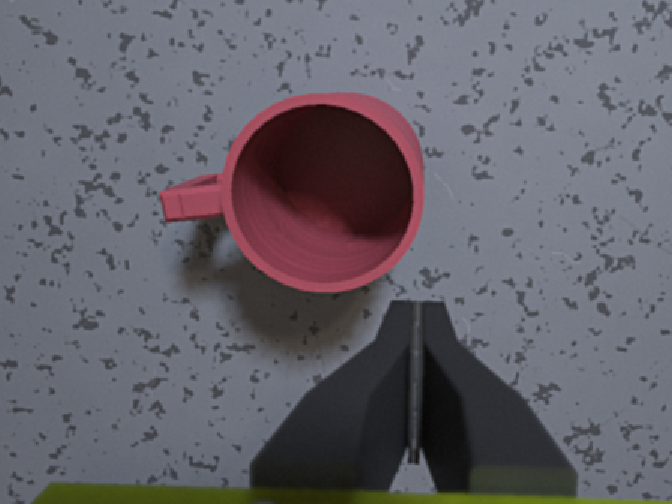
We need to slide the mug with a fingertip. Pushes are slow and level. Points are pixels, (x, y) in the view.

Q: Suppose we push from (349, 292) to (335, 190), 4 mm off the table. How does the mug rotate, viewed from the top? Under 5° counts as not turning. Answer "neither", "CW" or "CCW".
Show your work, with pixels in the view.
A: In the view, it goes mostly up.
The center of mass is at (325, 179). Projected to the push's height, it's at (335, 169).
The push's line passes through the center of mass.
Pushing up, through the center of mass, slides it with almost no turn.
Answer: neither
